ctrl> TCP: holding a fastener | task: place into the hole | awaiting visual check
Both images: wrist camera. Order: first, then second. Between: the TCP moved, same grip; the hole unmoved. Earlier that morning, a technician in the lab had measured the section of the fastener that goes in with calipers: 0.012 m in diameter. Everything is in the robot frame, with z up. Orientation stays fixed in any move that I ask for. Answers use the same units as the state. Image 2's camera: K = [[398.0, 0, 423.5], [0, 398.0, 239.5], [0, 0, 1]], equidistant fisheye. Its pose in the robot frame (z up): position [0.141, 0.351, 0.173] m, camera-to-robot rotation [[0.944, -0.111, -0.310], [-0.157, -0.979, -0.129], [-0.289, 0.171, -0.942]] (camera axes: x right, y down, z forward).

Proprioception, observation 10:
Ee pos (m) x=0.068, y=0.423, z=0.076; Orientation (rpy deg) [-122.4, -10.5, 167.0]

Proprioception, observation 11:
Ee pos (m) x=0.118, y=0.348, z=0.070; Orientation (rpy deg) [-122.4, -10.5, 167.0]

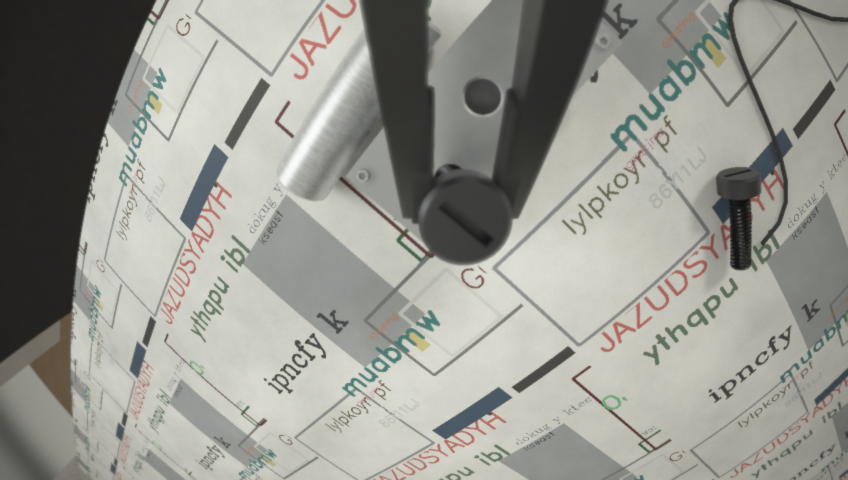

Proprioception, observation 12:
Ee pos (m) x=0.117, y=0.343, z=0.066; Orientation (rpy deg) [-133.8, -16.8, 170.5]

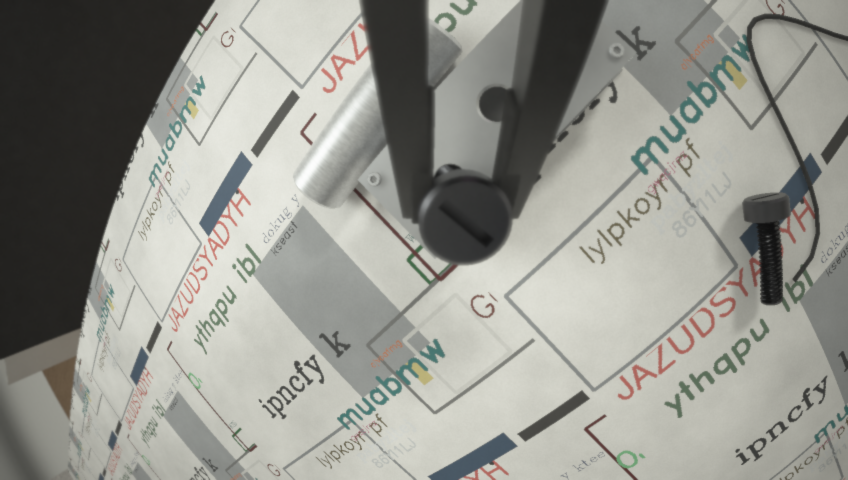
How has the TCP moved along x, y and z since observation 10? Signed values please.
x=0.049, y=-0.080, z=-0.010

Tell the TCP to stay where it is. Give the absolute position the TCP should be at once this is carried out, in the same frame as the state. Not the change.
x=0.117, y=0.343, z=0.066
